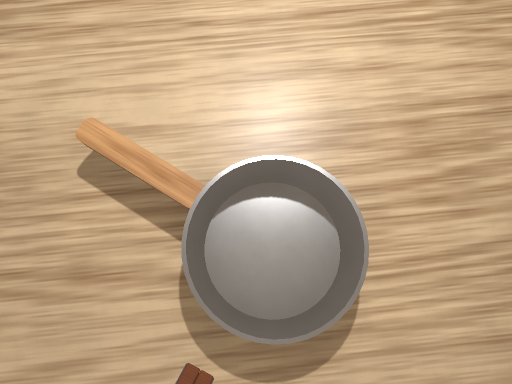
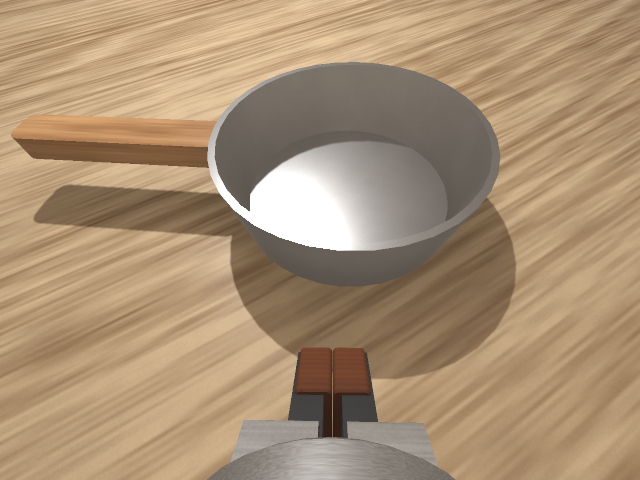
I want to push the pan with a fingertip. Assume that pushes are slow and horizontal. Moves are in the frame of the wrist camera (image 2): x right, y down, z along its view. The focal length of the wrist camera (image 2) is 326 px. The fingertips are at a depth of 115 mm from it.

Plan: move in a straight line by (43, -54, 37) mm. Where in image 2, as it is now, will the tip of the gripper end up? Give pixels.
(421, 228)

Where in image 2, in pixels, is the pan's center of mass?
(333, 175)

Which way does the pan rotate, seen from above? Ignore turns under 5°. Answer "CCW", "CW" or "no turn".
CCW

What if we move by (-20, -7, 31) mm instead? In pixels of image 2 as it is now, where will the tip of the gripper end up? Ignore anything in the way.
(284, 333)

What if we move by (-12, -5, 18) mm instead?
(300, 348)

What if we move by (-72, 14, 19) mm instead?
(155, 393)

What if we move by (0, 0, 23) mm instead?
(329, 356)

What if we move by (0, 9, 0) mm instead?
(332, 403)

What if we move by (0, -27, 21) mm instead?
(330, 293)
